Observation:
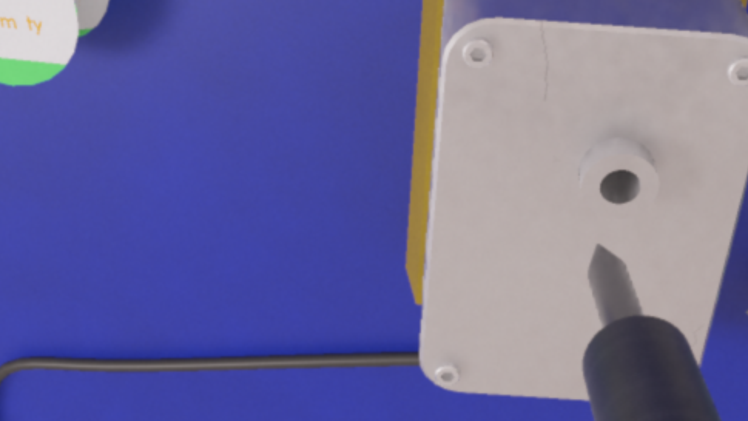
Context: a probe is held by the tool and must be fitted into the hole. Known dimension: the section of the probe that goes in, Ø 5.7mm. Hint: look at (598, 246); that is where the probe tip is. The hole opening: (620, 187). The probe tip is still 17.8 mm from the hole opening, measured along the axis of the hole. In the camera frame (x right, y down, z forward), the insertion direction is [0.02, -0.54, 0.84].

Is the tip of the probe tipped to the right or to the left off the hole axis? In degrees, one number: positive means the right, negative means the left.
-4
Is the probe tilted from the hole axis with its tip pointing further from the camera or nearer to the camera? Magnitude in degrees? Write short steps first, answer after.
If it were straight, the probe would be seen about 36° from end-on
It's seen about 28° from end-on
Its rear end leans 36 - 28 = 8° nearer to the camera, so its tip points further from the camera
So: further, 8°
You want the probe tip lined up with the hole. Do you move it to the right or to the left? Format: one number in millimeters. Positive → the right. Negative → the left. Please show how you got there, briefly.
Tip at (598, 246), hole at (620, 187)
Gap along the axis ≈ 17.8 mm
Pushed straight in, it lands at (587, 181)
Its miss has a component of 30.9 px to the left
Scale that way ≈ 6.24 px/mm
Offset = 30.9 / 6.24 = 5.0 mm
So: +5.0
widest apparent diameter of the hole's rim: 42 px
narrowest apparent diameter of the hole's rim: 34 px
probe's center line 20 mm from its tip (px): (620, 313)
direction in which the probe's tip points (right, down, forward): [-0.01, -0.40, 0.92]
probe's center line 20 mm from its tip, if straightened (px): (613, 333)
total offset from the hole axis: 5.4 mm
